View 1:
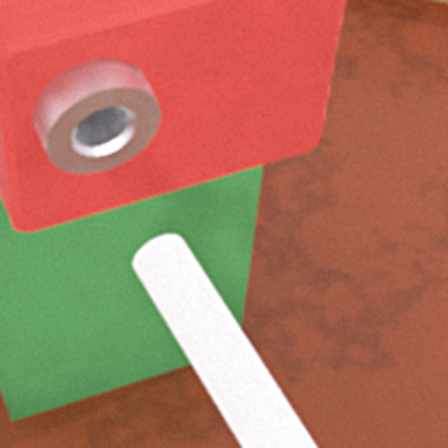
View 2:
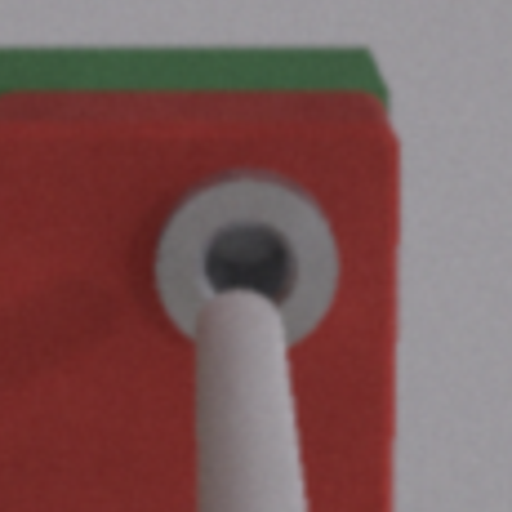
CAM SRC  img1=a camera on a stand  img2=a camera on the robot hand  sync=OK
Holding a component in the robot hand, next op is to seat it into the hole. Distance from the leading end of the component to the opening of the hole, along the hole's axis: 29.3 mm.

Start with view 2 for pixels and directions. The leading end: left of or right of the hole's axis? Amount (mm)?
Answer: 1.4 mm left
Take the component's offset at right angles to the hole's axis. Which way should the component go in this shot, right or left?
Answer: It should go right.
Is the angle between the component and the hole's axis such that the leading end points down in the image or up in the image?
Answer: Up
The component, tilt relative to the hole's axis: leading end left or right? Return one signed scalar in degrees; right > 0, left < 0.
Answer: -1.0
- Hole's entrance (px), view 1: (104, 131)
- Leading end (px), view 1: (158, 254)
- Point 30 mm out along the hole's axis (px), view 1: (162, 251)
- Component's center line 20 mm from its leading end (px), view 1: (211, 339)
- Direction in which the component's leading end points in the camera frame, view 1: [-0.43, -0.71, 0.56]
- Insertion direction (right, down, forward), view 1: [-0.34, -0.75, 0.57]
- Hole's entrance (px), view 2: (247, 269)
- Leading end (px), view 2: (238, 331)
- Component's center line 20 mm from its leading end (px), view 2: (243, 401)
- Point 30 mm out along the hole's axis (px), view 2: (251, 336)
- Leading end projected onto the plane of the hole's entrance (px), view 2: (235, 266)
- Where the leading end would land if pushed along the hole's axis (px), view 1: (102, 137)
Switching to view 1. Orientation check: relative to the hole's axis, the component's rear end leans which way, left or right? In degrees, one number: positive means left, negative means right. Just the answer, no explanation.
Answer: -5.4
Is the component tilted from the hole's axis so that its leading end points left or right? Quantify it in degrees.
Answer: 5.4 deg left
